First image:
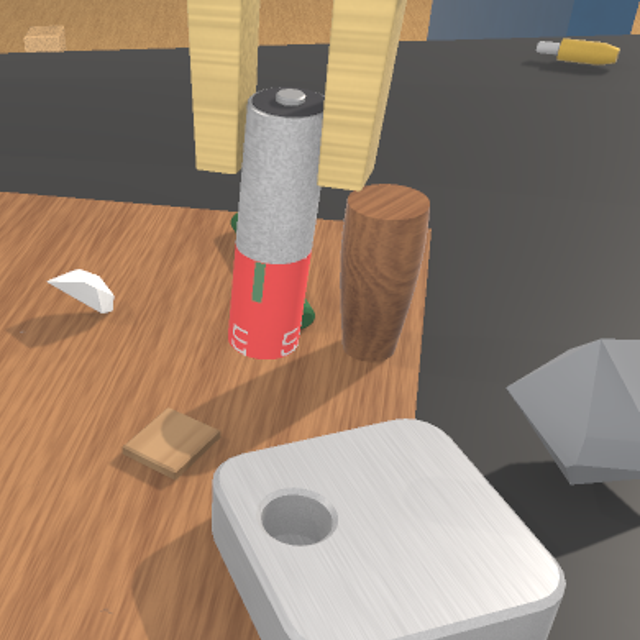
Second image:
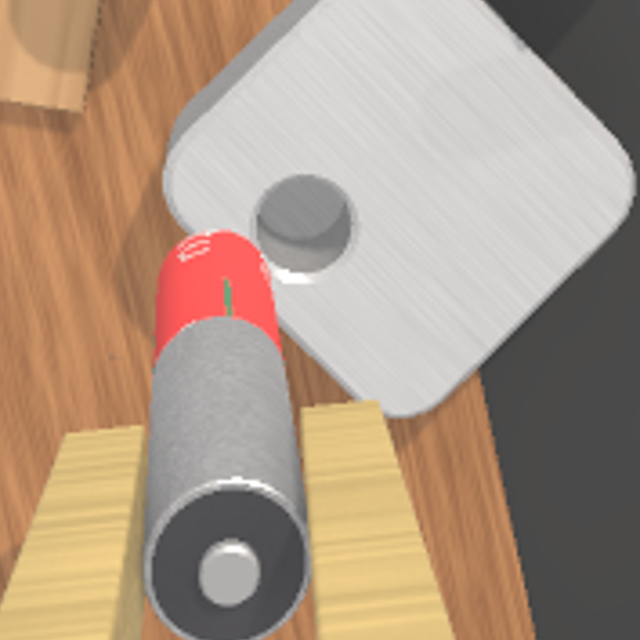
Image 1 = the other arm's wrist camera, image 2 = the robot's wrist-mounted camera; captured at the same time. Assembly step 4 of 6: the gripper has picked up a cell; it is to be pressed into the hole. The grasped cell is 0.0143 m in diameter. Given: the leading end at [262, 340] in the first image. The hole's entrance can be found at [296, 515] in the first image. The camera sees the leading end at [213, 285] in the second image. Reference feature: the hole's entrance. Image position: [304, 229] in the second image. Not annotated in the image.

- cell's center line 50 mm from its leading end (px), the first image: [290, 101]
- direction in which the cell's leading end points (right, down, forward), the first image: [0.01, 0.77, 0.63]
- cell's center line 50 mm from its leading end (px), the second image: [229, 567]
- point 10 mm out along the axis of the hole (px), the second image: [307, 258]
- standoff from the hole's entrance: 36.8 mm
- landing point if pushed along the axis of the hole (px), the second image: [220, 173]
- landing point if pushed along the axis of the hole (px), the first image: [256, 471]
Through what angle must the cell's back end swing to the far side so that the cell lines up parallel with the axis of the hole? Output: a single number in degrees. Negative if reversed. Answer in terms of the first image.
+1
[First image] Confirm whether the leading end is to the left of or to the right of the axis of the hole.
left
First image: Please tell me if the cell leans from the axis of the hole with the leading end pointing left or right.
left
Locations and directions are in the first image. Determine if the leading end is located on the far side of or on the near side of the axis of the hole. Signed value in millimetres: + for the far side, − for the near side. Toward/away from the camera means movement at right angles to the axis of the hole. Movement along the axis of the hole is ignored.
+12.9
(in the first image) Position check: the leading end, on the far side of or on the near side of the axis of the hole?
far side
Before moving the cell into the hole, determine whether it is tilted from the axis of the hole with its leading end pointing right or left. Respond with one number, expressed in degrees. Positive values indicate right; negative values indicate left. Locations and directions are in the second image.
-3
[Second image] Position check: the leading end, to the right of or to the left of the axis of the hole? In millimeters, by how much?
left, 12.9 mm
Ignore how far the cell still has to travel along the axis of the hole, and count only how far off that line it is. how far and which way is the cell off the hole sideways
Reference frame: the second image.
12.9 mm left
